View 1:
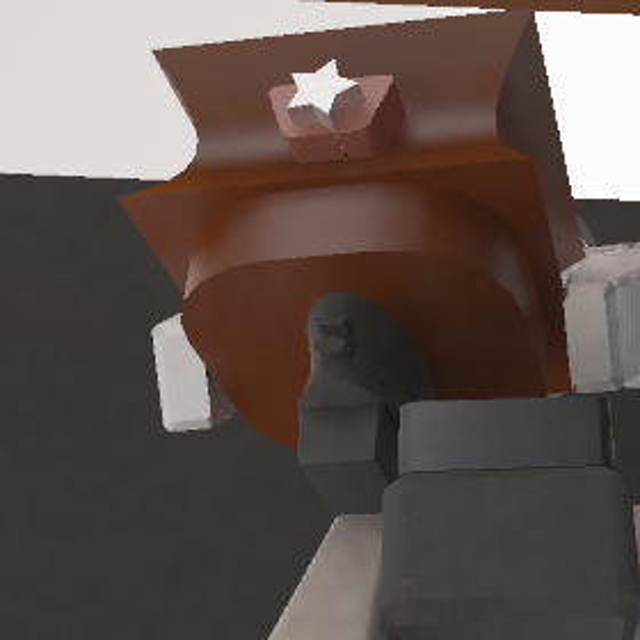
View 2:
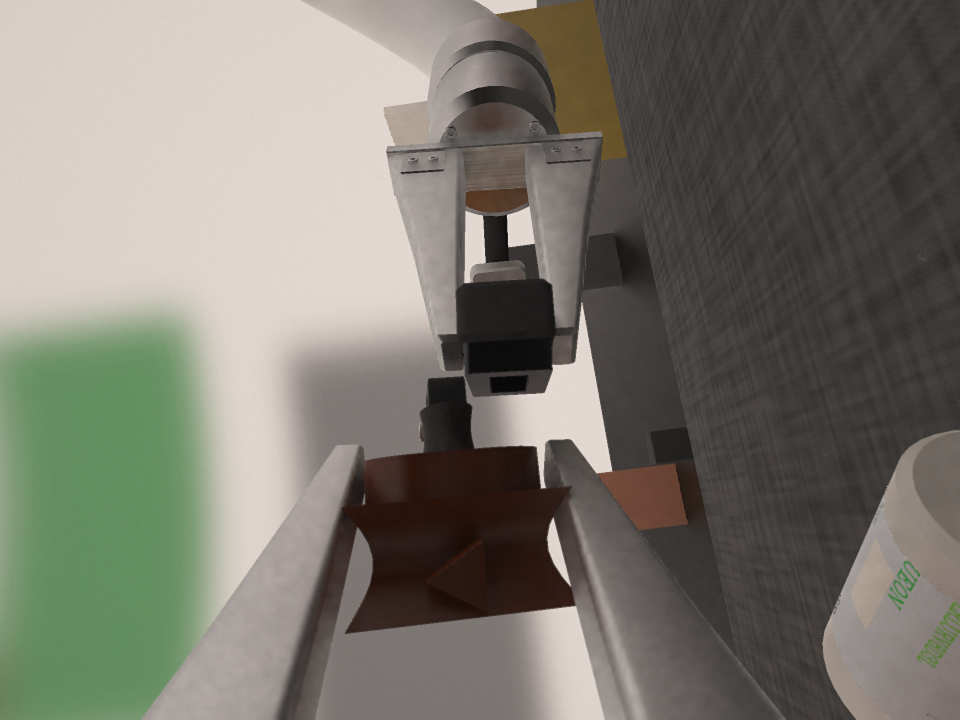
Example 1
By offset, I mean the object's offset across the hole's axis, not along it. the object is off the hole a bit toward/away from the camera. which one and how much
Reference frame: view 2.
toward, 6.1 mm
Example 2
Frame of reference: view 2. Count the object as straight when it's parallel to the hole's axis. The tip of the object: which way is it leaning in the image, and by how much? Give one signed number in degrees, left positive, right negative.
2°
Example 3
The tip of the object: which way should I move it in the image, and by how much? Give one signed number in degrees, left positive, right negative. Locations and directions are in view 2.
-2°
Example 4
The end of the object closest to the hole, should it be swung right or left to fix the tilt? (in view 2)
It should be swung right.
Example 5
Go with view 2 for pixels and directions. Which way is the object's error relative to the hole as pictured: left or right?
Left
